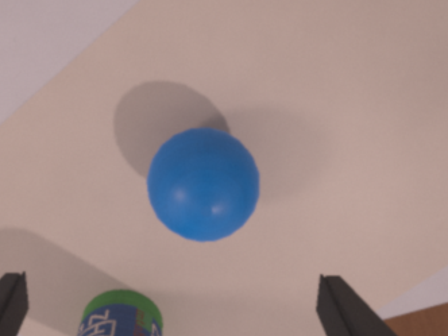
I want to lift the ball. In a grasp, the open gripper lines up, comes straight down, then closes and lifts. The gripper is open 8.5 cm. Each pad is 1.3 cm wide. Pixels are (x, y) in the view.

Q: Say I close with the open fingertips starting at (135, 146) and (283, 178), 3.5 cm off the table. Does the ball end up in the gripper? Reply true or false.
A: true
